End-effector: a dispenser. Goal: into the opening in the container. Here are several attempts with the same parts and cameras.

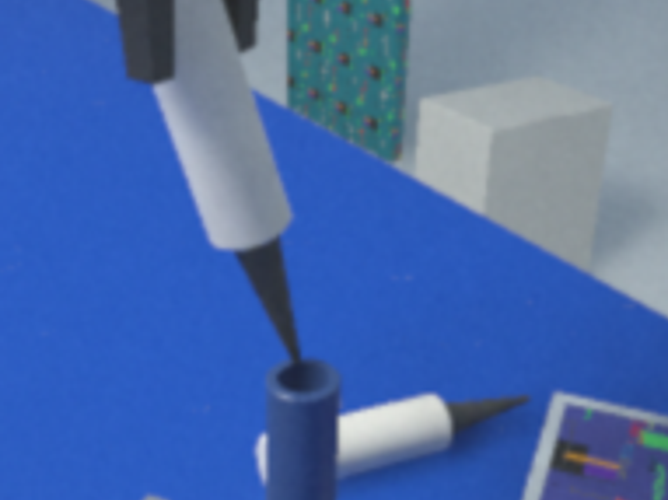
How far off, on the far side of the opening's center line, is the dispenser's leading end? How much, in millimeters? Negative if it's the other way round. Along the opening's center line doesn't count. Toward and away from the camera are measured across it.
6

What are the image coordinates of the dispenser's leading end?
[297, 360]

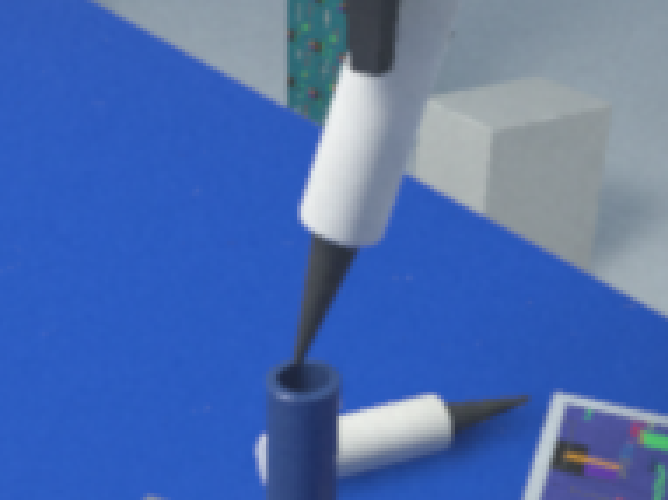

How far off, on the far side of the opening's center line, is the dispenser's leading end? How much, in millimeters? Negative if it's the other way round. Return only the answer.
1

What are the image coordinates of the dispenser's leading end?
[297, 362]

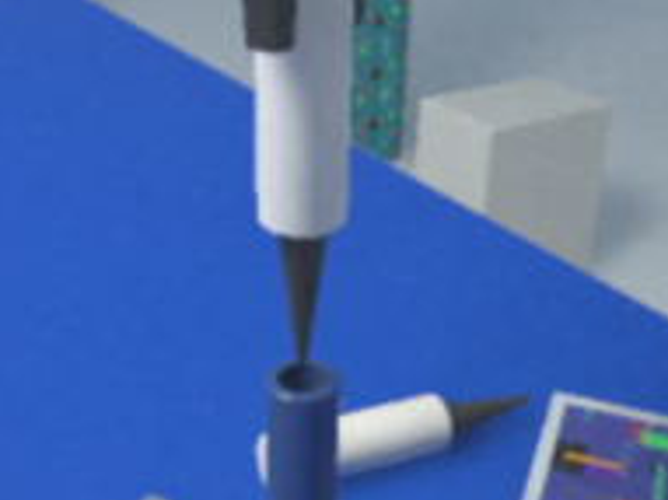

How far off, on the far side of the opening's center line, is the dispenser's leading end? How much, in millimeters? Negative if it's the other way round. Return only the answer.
-3

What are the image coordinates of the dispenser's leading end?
[301, 360]

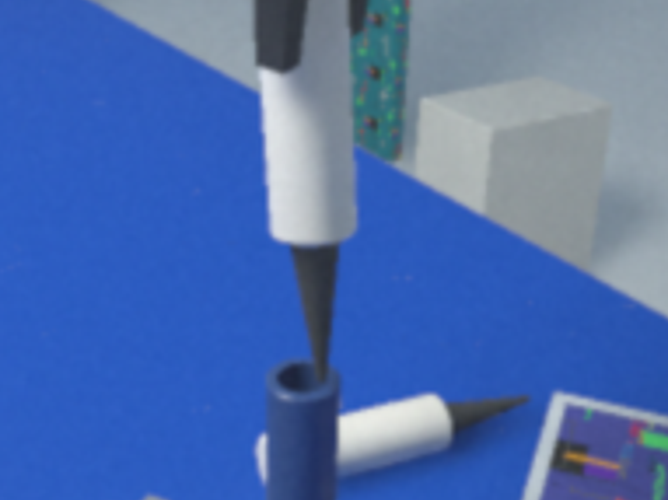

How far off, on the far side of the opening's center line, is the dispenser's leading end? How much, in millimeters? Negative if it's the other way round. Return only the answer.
-3

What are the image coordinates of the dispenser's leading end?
[322, 380]

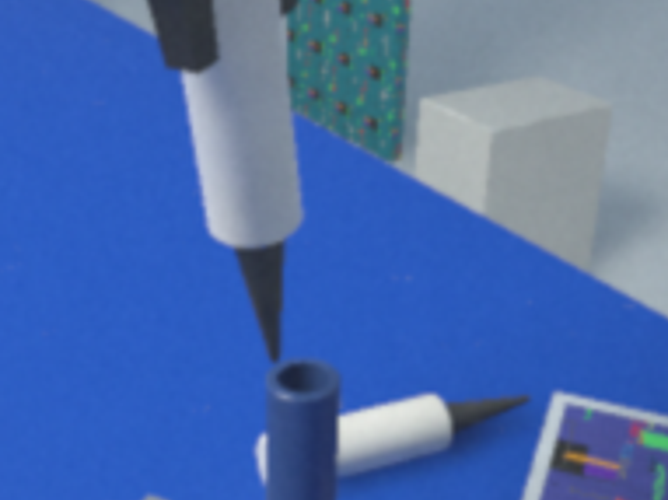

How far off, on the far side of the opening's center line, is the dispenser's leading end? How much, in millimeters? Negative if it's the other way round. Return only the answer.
-9

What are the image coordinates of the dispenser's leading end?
[275, 359]

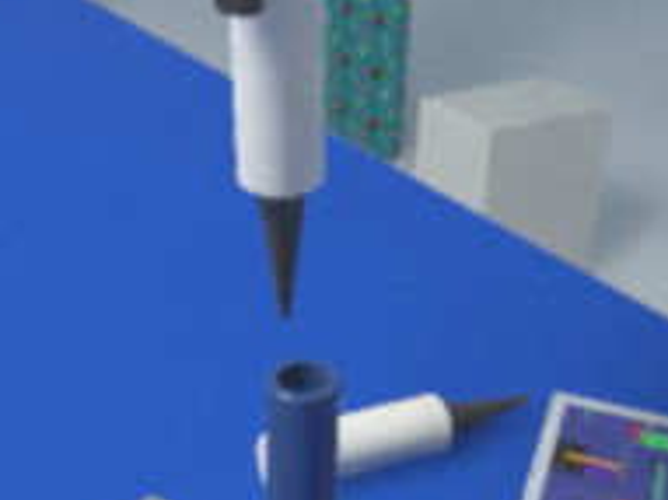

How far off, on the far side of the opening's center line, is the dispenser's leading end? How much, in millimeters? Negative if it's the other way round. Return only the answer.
9

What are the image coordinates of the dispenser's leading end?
[285, 316]

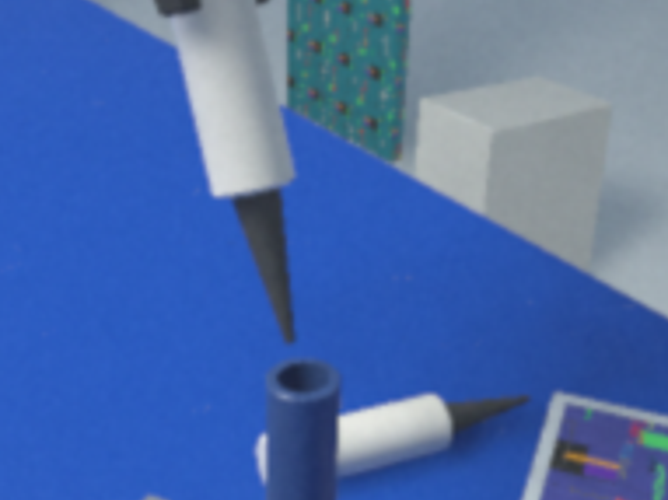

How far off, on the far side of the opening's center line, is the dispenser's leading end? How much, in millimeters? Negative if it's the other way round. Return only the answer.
0

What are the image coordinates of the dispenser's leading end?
[290, 342]

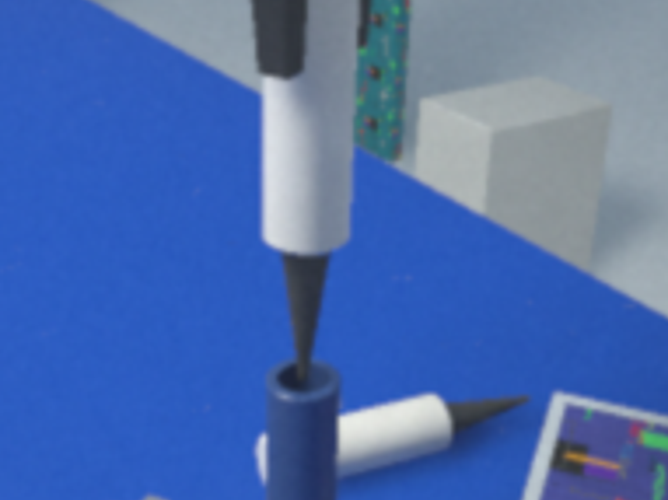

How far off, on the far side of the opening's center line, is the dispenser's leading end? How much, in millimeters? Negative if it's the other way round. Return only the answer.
0

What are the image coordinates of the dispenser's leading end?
[303, 377]
